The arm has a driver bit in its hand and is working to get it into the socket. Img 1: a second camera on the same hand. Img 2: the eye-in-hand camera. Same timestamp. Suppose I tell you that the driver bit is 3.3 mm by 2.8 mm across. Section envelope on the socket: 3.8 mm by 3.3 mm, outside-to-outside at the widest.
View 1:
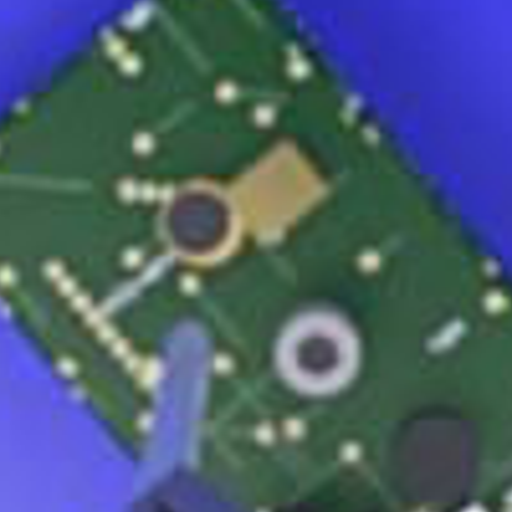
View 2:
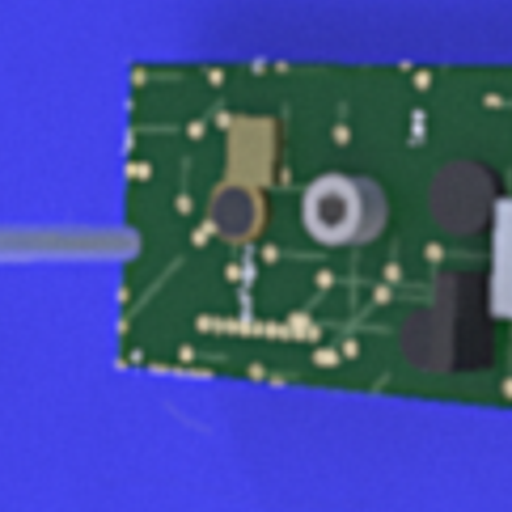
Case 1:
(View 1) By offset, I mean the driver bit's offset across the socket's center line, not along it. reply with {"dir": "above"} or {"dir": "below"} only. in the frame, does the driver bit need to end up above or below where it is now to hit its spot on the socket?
{"dir": "below"}

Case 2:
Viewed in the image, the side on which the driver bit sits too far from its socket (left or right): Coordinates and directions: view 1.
Left
